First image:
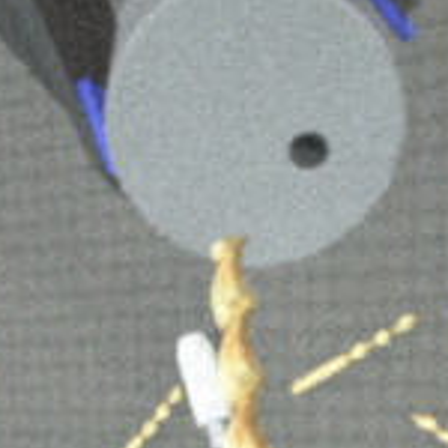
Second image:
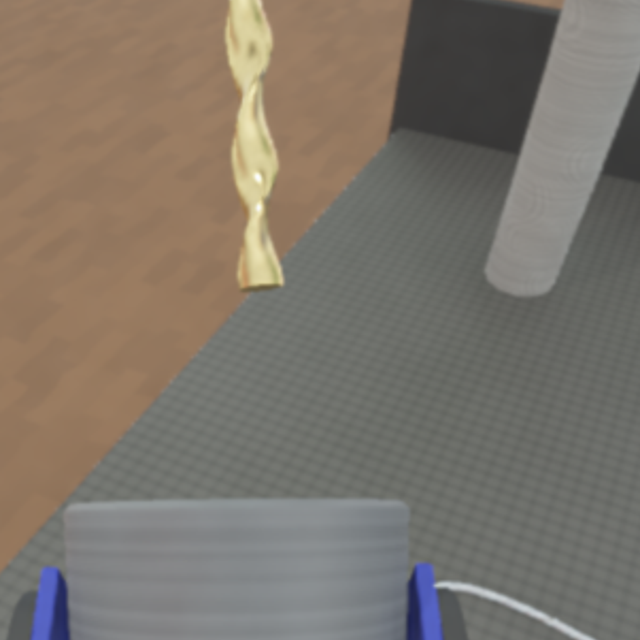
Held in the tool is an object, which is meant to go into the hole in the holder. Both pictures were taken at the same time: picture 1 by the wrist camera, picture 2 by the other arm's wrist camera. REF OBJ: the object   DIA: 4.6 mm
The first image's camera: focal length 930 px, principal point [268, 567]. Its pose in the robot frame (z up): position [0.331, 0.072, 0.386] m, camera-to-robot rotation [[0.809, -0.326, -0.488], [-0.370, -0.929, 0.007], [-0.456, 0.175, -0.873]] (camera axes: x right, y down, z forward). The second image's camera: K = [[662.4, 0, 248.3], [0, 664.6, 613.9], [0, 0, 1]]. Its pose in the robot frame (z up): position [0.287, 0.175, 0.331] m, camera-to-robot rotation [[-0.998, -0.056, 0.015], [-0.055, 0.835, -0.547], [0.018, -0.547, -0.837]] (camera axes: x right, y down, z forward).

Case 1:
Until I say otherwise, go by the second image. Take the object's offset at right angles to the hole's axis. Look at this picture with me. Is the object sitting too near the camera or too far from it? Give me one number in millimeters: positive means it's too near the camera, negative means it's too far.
+7.4 mm
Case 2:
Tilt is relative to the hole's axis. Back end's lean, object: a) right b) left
b
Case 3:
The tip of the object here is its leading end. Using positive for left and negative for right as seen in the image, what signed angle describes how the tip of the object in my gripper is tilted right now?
-2°
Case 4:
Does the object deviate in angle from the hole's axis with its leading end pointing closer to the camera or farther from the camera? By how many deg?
Closer, 2°
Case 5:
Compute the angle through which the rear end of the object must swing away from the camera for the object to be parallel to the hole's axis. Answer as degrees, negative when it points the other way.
-2
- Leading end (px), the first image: [230, 245]
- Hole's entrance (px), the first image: [308, 153]
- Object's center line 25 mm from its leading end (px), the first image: [244, 398]
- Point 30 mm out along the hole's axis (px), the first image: [323, 296]
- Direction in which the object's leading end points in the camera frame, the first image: [-0.08, -0.79, 0.61]
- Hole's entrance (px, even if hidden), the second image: [202, 505]
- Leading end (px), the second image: [260, 287]
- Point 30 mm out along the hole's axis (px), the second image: [196, 239]
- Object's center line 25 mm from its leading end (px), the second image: [249, 29]
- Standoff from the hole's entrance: 22.3 mm
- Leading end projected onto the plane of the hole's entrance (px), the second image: [262, 503]
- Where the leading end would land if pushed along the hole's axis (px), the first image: [229, 143]
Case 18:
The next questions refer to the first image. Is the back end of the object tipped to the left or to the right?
right
